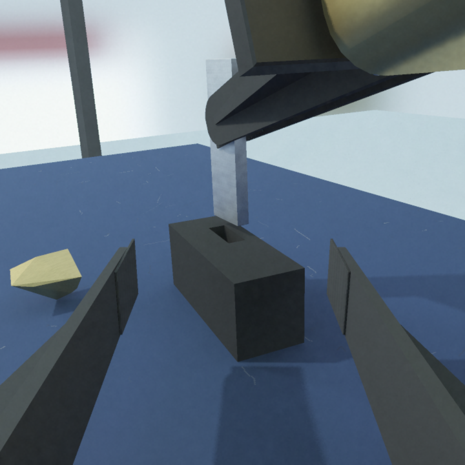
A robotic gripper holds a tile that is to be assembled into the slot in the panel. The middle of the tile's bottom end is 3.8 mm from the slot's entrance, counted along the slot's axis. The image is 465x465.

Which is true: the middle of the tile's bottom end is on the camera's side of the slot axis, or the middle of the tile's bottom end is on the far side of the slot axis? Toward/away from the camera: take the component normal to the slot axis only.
far side

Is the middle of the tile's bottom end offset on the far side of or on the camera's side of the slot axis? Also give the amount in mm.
far side, 6.0 mm
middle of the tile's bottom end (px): (230, 219)
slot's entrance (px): (226, 233)
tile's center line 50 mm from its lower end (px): (225, 88)
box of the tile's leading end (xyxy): [214, 213, 248, 226]
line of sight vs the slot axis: 71°
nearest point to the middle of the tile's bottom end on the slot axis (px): (225, 224)
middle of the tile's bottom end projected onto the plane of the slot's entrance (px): (231, 228)
